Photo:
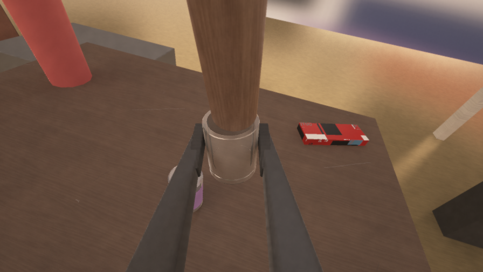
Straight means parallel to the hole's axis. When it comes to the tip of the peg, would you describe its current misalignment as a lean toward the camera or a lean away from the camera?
Away
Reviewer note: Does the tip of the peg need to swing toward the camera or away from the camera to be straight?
The tip needs to swing 15° toward the camera.
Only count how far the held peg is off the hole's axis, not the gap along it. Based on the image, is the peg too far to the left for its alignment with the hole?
No
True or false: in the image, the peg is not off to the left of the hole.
True
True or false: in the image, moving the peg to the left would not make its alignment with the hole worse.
True
